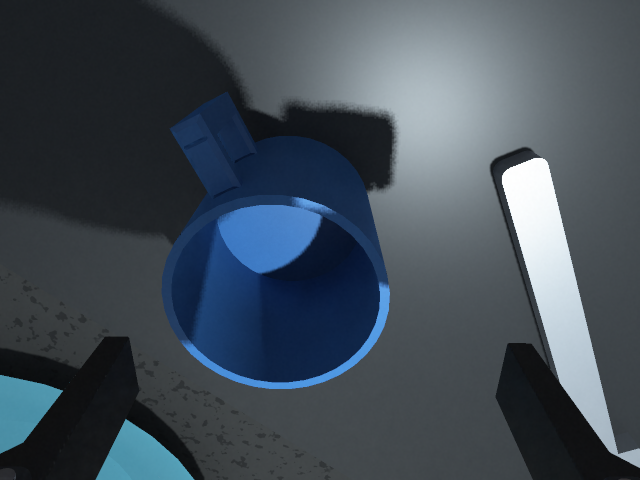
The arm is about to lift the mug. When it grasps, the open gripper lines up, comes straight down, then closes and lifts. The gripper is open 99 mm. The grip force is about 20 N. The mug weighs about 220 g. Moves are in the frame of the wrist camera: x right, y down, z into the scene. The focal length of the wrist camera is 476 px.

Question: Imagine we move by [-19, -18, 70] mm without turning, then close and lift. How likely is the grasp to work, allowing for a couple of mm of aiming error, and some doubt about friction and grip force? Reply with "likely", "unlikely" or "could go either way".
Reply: likely

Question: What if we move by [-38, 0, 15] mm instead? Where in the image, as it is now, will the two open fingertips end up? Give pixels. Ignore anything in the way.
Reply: [26, 352] and [354, 357]

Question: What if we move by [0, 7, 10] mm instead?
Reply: [147, 381] and [488, 387]

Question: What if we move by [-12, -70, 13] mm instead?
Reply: [111, 117] and [444, 122]

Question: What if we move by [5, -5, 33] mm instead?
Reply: [186, 326] and [478, 331]
